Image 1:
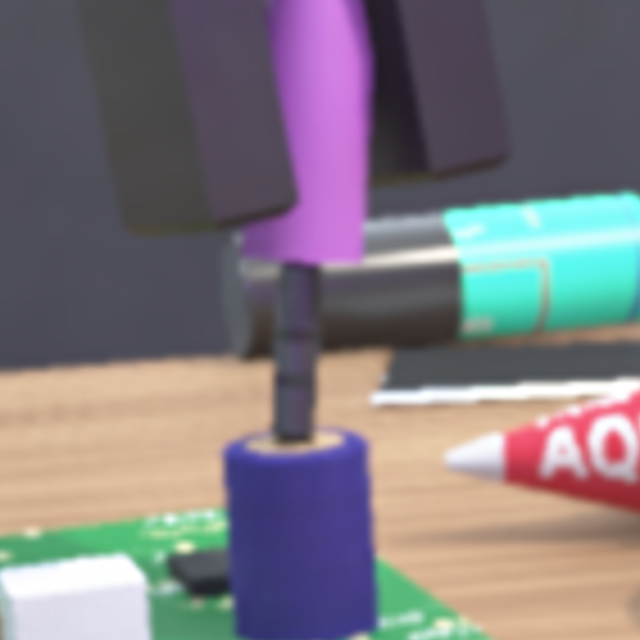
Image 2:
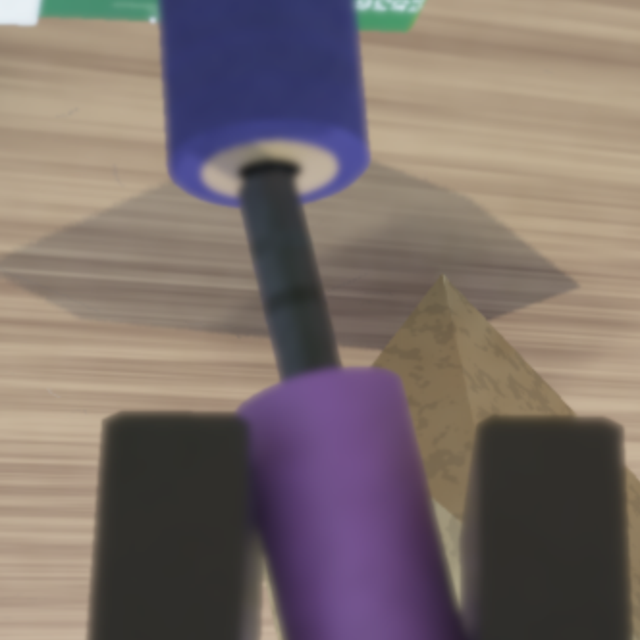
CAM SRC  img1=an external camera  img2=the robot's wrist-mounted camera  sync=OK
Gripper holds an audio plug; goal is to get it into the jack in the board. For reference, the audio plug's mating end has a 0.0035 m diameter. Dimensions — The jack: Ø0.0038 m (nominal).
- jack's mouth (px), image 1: [294, 442]
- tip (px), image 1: [292, 439]
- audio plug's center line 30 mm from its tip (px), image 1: [311, 53]
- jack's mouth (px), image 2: [269, 170]
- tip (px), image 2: [264, 178]
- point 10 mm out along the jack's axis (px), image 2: [281, 333]
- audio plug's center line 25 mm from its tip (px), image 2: [363, 590]
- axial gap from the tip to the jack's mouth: 0 mm
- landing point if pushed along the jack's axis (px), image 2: [264, 173]
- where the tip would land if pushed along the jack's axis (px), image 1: [292, 443]
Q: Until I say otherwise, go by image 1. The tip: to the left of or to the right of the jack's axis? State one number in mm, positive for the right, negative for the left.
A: 0
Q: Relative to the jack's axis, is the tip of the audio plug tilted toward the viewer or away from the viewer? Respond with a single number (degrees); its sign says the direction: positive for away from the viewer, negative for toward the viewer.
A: -5
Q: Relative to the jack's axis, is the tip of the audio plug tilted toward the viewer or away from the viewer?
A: toward
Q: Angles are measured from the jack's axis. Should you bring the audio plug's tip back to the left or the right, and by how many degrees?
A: The right, 7°
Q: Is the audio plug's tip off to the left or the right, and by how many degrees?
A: The left, 7°
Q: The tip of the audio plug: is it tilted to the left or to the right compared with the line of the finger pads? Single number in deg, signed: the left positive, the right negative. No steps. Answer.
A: +14
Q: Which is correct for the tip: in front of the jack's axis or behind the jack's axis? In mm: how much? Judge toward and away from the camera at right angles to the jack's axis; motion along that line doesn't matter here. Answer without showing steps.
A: 0 mm
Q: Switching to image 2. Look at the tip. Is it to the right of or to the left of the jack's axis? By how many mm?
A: 0 mm
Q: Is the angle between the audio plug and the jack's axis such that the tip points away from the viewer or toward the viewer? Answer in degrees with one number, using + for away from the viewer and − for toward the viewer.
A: +2
